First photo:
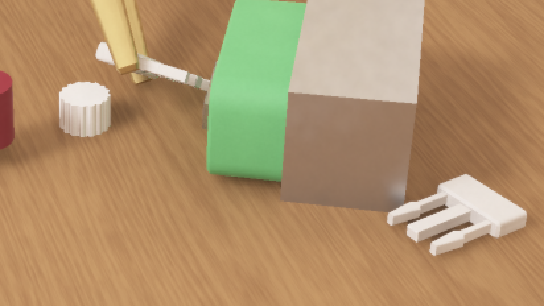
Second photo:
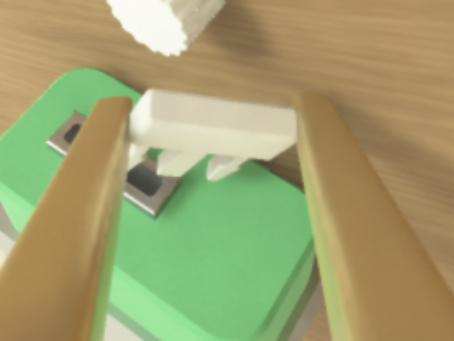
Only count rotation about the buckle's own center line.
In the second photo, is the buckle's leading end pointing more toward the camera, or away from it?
Away

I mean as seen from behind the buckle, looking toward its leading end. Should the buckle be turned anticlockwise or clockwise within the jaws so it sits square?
Anticlockwise

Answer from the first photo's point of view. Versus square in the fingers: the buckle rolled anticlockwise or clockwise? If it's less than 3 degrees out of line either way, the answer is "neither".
neither

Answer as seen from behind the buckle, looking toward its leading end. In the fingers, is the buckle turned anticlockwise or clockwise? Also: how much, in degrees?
Clockwise, 2 degrees
